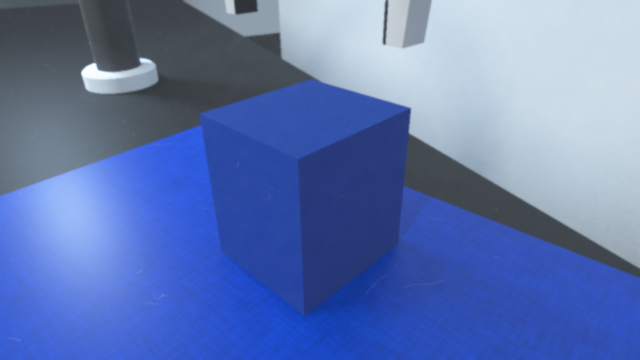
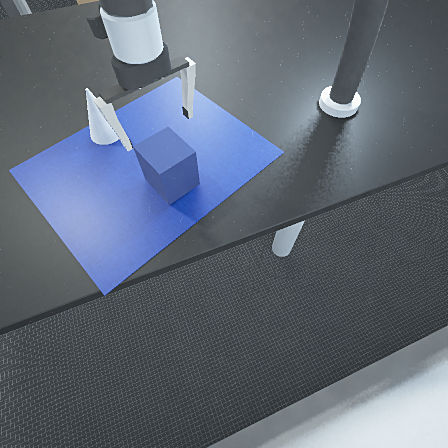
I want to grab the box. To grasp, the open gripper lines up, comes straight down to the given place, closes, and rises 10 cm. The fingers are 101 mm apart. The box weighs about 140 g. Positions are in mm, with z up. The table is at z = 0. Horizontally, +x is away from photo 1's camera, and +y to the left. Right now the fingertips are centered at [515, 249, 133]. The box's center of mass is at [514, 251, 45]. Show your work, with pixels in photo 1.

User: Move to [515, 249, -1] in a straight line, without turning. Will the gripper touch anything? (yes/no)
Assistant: Path of the gripper's tip: [309, 25] to [314, 248]
Height above the table: 133 mm to -1 mm
After 129 mm, the body of the gripper hits the box at [349, 136].
Answer: yes
